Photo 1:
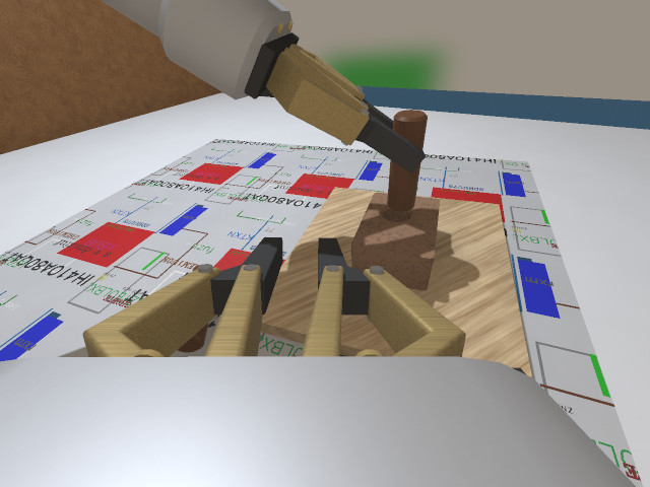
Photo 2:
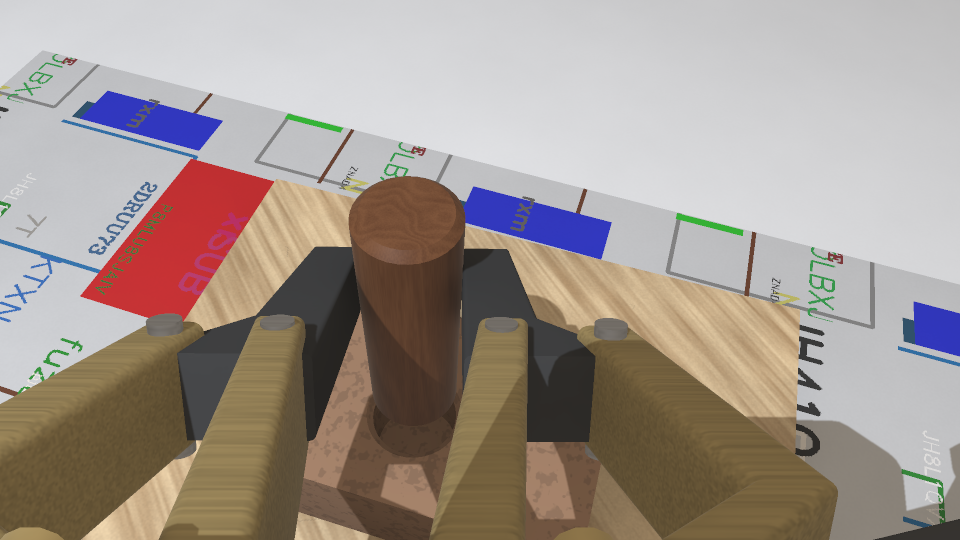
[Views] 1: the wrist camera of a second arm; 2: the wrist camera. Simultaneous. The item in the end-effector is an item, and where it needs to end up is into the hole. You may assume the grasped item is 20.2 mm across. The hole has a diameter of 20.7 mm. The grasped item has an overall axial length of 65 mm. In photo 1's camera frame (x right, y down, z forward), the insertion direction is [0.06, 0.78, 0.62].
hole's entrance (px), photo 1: (396, 213)
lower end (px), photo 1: (400, 205)
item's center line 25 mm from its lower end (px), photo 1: (404, 175)
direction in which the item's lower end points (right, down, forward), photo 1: [0.06, 0.77, 0.64]
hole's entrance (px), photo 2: (414, 412)
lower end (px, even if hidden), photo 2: (414, 390)
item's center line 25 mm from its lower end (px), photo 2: (412, 336)
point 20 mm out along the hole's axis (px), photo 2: (411, 373)
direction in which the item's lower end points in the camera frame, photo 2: [-0.05, 0.60, 0.80]
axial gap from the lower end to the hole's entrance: 6.9 mm
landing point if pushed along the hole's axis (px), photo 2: (415, 403)
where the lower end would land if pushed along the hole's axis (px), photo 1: (399, 213)

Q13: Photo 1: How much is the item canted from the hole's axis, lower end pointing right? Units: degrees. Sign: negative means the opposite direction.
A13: 0

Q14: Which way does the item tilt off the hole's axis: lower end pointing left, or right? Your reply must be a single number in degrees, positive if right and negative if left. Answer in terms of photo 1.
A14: 0

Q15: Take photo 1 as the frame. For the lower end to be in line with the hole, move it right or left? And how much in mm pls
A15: 2.4 mm left

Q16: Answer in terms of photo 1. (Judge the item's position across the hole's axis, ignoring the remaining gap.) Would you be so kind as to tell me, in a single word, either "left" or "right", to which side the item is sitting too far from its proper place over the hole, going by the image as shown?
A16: right

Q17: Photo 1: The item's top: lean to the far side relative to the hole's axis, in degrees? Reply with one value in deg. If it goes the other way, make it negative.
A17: -1
